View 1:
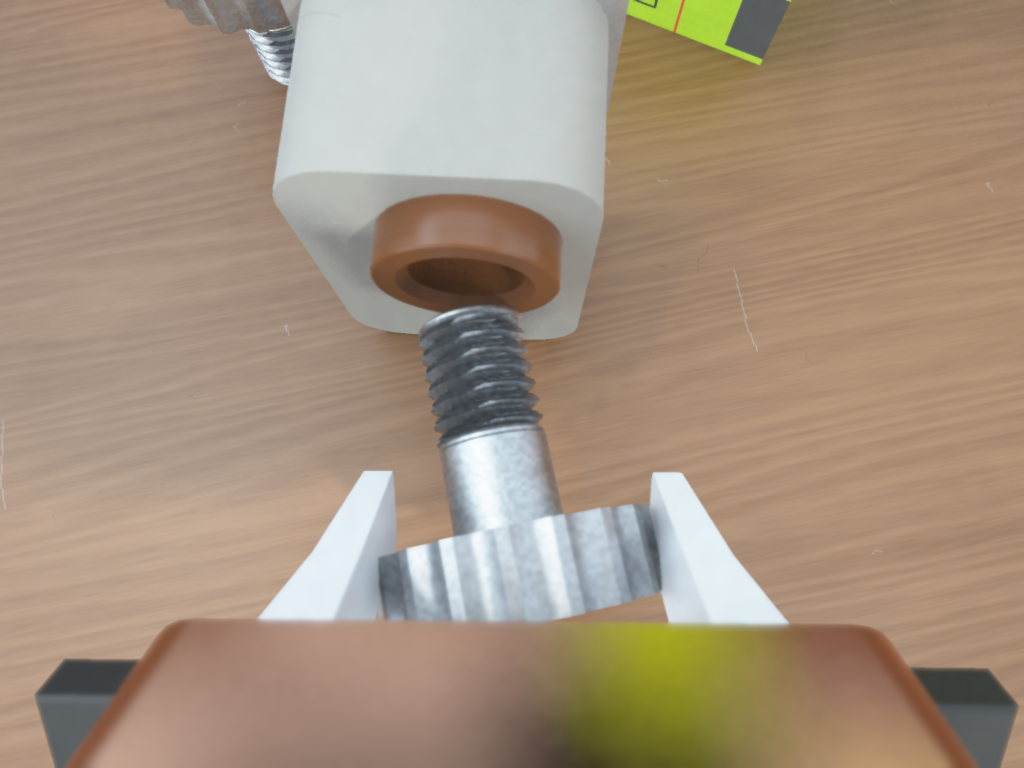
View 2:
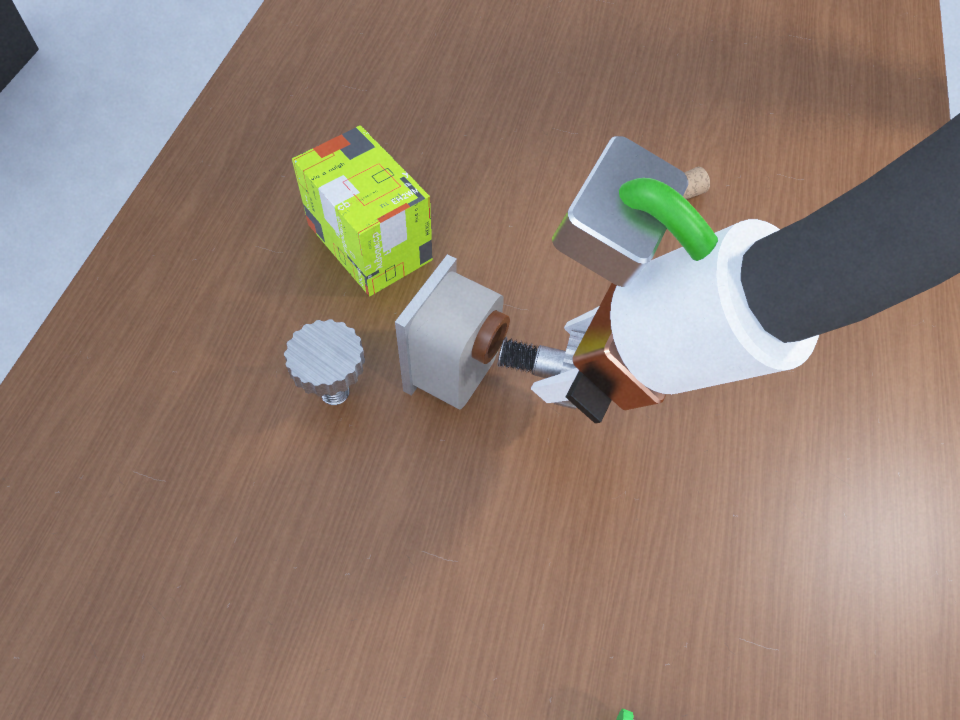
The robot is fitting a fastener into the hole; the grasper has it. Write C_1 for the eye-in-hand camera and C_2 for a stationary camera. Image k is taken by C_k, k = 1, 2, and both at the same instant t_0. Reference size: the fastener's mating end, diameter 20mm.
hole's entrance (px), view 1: (465, 285)
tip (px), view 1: (469, 323)
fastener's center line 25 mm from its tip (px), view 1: (494, 453)
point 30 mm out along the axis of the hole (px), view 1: (452, 457)
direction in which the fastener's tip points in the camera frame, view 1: [-0.20, -0.95, 0.25]
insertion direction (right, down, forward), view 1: [0.06, -0.97, 0.24]
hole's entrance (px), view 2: (497, 340)
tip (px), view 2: (501, 351)
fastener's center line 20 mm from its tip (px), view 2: (532, 359)
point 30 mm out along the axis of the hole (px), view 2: (540, 362)
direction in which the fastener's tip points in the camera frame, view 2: [-0.96, -0.23, 0.13]
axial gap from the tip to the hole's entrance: 3.4 mm
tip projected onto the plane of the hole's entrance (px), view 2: (496, 349)
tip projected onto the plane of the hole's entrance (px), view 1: (470, 306)

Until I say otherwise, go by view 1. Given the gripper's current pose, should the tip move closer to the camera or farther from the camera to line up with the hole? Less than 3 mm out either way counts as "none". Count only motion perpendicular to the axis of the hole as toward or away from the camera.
closer

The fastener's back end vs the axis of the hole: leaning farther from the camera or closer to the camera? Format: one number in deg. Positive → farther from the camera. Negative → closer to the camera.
-2

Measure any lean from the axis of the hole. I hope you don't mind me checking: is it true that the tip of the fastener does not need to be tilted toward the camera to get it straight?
No

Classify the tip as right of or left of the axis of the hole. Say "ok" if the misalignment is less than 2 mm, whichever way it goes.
ok

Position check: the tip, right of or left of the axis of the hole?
right

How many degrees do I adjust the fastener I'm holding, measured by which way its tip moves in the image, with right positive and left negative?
15°

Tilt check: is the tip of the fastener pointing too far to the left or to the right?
left

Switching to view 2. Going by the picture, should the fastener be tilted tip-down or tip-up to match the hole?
tip-up
